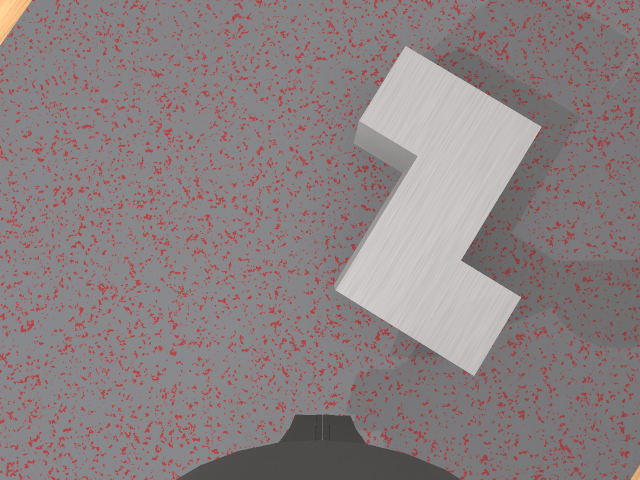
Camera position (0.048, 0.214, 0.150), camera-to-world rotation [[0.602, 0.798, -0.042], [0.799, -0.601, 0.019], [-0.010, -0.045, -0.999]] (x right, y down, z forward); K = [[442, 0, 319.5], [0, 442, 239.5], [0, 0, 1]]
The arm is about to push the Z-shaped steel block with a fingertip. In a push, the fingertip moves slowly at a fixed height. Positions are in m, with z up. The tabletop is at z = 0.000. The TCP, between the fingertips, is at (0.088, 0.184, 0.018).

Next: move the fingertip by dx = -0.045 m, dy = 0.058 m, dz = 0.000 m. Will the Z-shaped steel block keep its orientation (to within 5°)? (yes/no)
no

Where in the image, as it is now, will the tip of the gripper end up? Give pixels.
(385, 192)

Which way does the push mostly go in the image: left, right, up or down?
up

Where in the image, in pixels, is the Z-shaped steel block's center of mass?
(429, 212)

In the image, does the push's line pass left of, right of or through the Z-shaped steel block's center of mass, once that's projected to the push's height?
Left of it
